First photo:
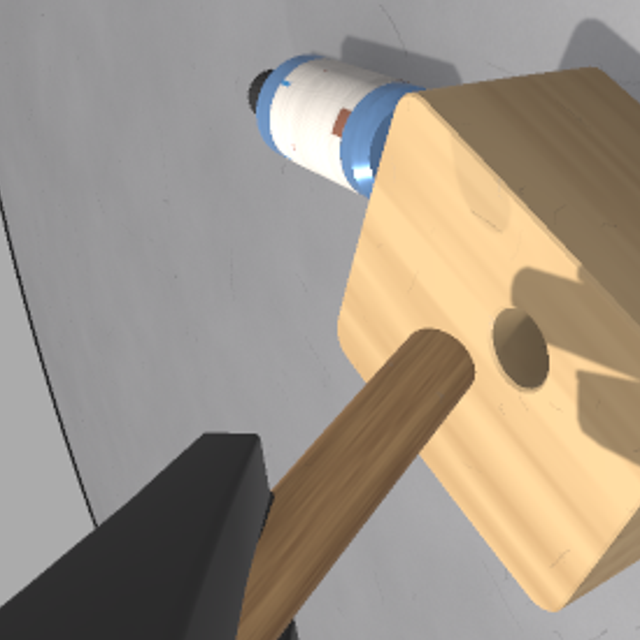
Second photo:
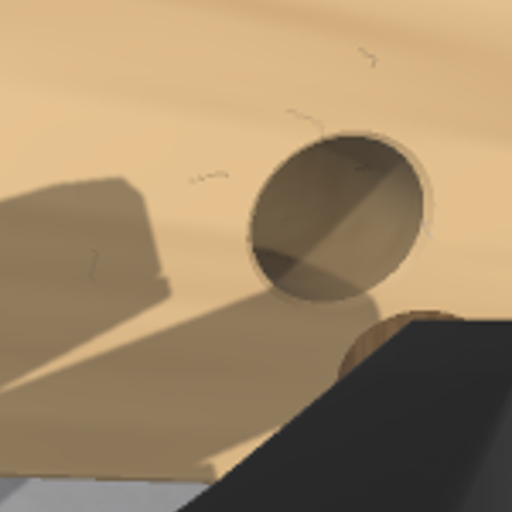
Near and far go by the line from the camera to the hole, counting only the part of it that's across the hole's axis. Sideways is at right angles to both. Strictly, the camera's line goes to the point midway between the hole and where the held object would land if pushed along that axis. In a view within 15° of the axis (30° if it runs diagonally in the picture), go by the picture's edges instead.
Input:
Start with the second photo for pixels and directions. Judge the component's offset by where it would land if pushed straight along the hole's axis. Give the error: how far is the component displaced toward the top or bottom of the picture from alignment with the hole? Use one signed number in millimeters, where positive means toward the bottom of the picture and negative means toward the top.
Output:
+4 mm
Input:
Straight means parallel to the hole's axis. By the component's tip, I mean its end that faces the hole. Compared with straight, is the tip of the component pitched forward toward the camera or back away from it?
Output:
The tip is pitched back away from the camera.
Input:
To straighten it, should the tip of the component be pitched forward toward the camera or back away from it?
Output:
The tip should be pitched forward toward the camera.
